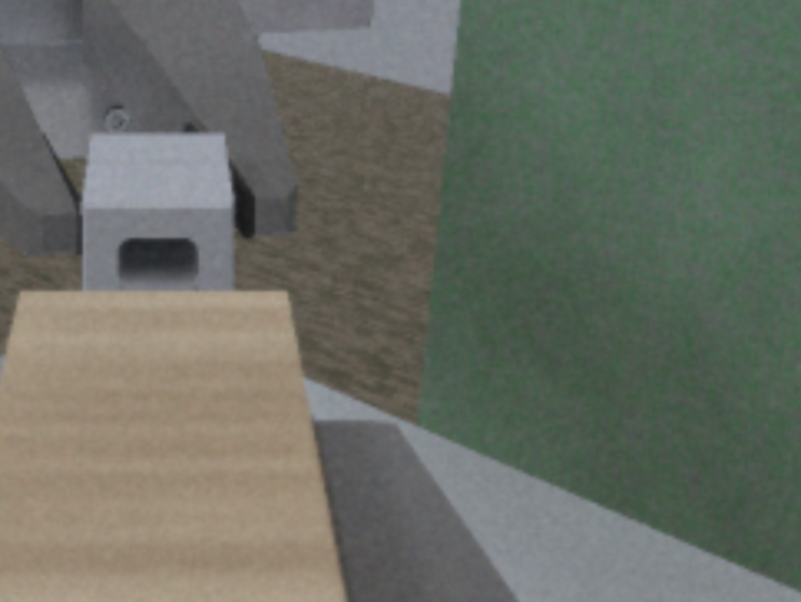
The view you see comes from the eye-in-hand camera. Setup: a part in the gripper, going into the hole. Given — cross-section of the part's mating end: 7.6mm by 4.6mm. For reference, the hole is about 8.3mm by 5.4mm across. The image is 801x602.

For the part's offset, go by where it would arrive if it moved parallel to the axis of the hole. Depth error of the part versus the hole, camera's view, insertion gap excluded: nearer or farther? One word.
nearer
